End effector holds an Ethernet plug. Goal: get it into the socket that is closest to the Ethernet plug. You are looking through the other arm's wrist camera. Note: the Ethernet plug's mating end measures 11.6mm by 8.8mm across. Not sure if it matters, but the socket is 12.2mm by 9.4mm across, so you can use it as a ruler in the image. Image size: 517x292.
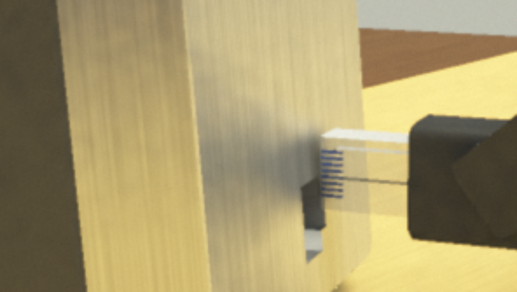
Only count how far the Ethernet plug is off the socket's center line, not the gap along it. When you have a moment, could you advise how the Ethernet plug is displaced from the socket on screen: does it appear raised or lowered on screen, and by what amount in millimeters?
Raised, 8.0 mm

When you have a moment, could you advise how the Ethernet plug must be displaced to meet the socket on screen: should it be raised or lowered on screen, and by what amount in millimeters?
Lowered, 8.0 mm

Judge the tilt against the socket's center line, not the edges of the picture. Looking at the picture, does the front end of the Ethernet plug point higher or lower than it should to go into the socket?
higher

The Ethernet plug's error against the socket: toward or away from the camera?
Away

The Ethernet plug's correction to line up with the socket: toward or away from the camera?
Toward
